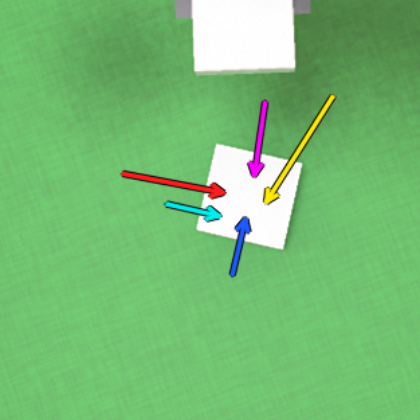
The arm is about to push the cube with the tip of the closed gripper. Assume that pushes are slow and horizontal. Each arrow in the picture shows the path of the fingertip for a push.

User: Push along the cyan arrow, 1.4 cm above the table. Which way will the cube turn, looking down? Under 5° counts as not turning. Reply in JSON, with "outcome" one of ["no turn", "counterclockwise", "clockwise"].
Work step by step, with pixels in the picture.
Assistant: The push goes from (167, 204) to (218, 215).
In the picture, it goes mostly right.
The center of mass is at (250, 199).
The push's line passes below the center of mass.
Pushing right, below the center of mass, turns it counterclockwise.
Answer: {"outcome": "counterclockwise"}
